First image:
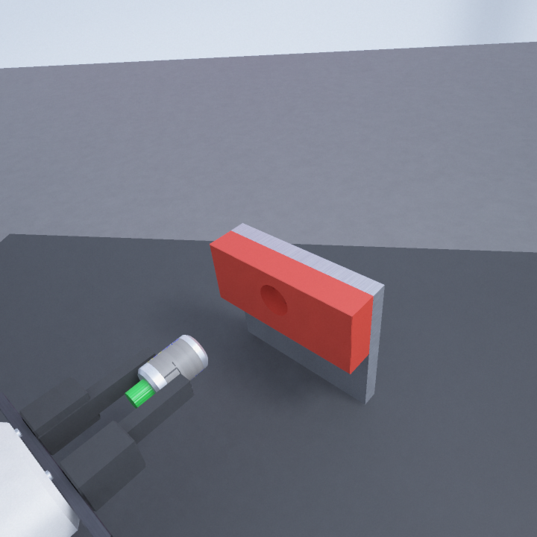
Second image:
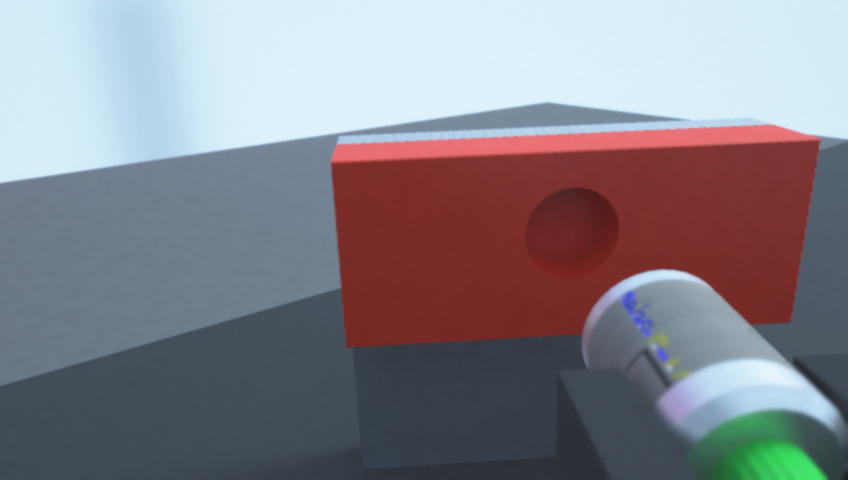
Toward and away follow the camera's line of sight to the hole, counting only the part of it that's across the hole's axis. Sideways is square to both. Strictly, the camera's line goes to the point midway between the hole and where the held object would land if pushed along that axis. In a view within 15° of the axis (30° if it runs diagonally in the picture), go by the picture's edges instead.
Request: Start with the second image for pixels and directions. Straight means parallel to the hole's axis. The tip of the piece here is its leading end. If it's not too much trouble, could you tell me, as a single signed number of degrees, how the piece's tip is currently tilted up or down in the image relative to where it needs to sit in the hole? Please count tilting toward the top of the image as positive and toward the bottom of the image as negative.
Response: +2°
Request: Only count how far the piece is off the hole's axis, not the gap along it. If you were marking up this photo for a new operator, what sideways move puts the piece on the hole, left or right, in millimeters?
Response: Right, 4.6 mm
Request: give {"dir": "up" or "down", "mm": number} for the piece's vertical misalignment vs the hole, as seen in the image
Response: {"dir": "up", "mm": 4.7}
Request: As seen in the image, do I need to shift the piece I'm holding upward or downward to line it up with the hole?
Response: downward
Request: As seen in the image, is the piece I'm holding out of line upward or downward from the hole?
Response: upward
